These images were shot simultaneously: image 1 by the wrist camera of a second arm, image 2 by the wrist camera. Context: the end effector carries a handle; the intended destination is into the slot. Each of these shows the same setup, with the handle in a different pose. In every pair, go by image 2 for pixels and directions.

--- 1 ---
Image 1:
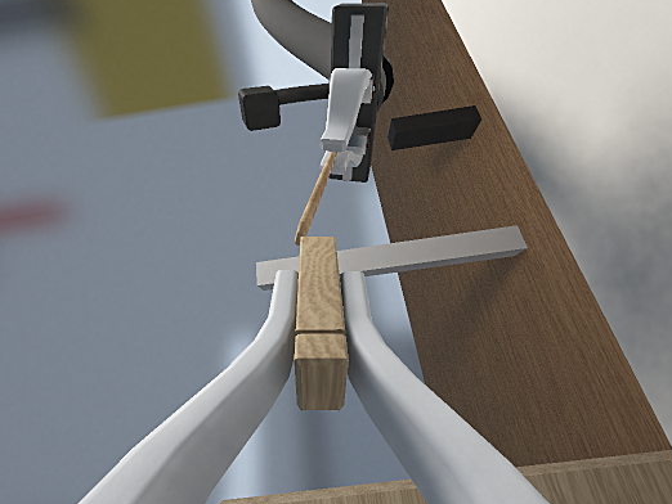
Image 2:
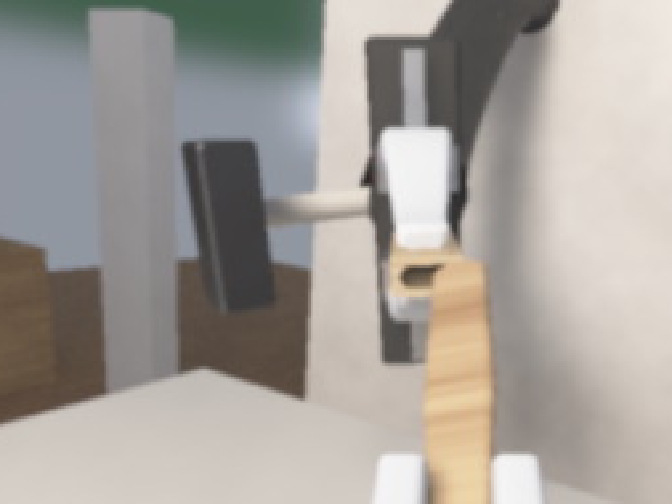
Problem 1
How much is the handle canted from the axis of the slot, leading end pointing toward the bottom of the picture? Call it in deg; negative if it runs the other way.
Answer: -14
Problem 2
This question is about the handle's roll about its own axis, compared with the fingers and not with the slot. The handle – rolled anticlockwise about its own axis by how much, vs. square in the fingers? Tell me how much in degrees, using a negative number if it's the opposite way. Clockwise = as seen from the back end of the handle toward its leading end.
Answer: +13
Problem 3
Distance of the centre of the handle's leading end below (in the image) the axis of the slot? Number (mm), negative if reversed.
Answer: -7.6
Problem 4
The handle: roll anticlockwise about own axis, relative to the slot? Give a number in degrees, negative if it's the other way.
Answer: +13
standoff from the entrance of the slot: 22.1 mm

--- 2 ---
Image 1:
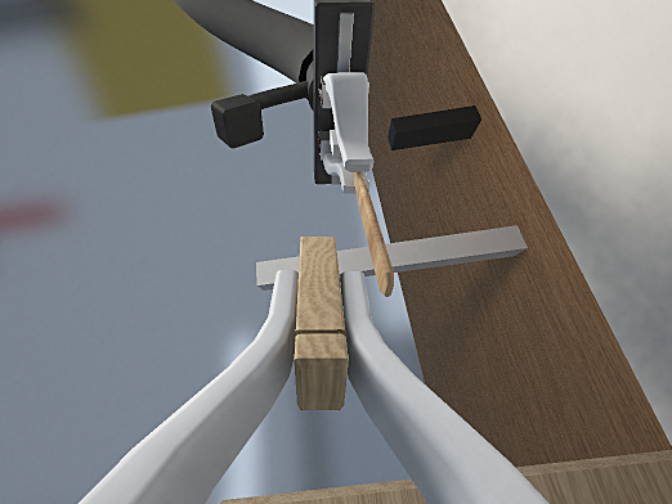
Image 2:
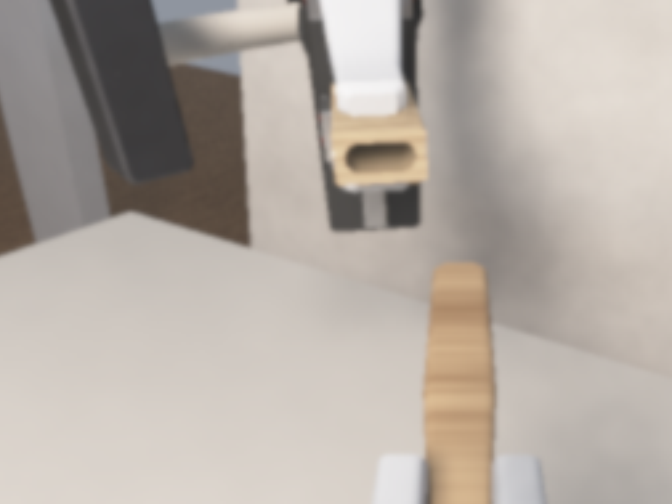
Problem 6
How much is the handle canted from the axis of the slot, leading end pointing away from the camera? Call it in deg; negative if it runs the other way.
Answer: +4
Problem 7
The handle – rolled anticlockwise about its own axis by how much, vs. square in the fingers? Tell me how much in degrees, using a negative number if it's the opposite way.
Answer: 0
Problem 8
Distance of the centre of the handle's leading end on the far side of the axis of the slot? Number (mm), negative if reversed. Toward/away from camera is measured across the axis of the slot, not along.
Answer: +30.7
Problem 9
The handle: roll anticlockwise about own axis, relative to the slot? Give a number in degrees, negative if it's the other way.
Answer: 0
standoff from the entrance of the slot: 2.3 mm

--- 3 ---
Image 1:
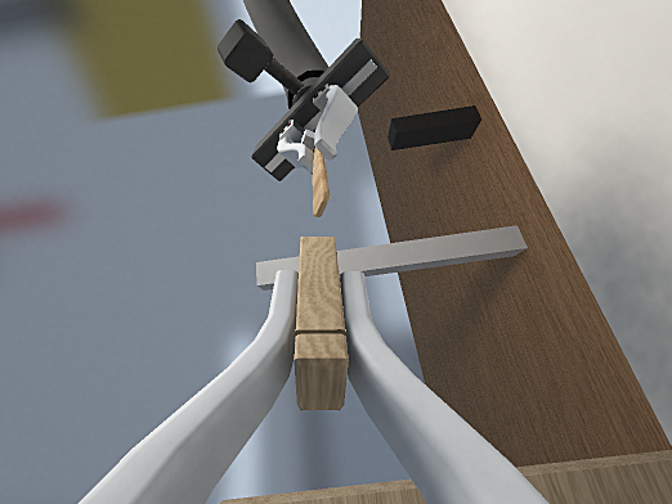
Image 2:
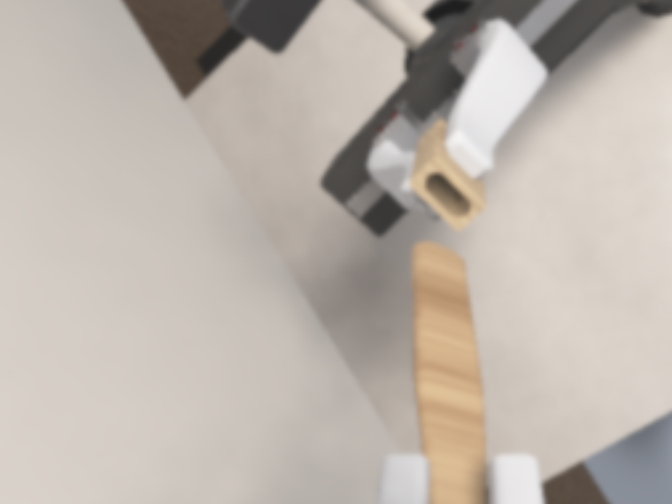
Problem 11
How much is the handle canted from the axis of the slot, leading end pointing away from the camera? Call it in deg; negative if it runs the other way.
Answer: -3
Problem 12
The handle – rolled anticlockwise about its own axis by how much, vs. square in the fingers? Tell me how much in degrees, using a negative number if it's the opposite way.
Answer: -24
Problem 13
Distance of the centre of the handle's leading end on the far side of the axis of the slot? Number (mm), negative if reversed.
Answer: +1.6
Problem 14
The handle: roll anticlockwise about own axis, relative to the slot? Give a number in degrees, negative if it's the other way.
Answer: +22
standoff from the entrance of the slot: 34.0 mm

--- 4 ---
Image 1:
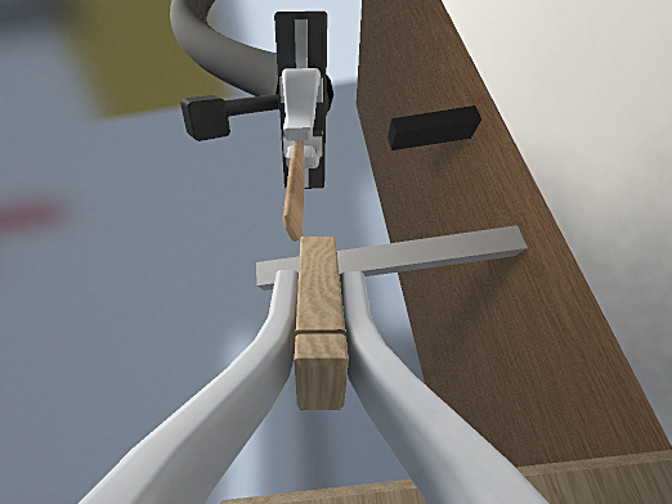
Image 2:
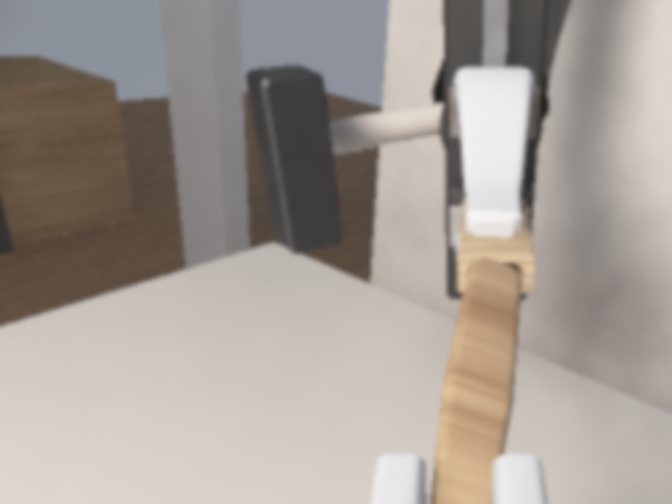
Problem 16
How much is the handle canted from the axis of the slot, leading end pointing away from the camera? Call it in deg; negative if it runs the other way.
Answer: 0
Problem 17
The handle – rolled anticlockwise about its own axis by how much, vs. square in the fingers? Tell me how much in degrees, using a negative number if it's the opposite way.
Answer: -20
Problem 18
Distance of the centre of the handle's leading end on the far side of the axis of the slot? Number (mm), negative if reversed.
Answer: -9.8
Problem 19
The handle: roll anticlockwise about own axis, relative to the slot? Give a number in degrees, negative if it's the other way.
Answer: -20
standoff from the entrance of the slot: 15.0 mm

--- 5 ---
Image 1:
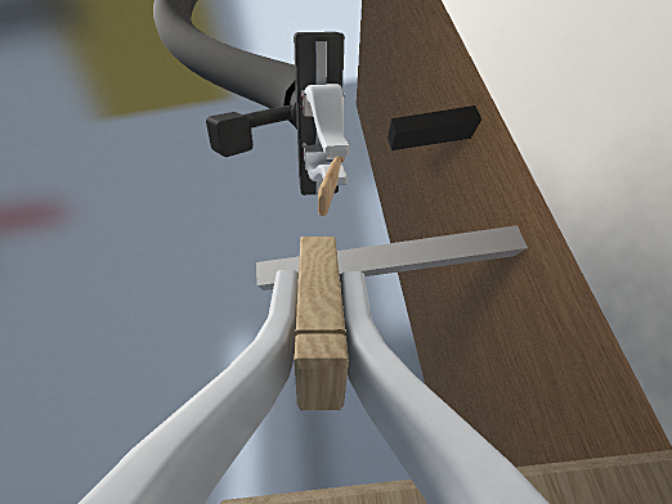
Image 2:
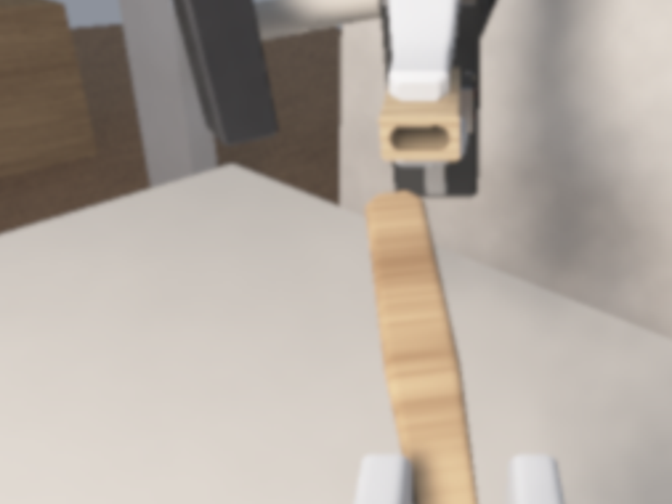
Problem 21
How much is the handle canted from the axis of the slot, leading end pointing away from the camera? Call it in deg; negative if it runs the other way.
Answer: -7
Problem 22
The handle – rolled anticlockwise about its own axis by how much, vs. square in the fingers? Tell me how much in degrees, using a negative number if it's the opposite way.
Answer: -1
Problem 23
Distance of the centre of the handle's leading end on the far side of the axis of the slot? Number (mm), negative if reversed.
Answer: +3.1
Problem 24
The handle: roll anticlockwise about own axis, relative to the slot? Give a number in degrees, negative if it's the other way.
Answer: 0
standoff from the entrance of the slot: 29.6 mm

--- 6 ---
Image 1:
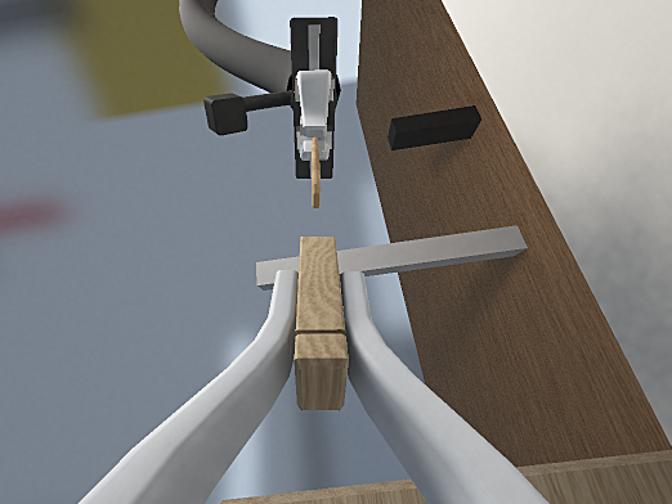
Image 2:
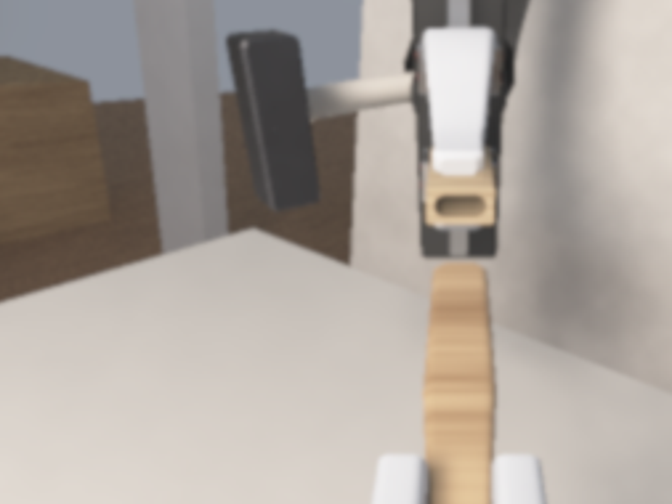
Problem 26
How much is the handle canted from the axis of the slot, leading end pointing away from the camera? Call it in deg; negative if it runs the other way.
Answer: 0
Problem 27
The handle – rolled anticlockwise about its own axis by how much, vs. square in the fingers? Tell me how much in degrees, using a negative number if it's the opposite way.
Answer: 0
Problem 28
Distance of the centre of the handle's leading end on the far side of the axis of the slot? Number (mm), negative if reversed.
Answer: 0.0
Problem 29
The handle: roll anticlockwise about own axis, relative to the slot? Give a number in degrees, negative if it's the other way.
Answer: 0
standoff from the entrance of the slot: 41.5 mm
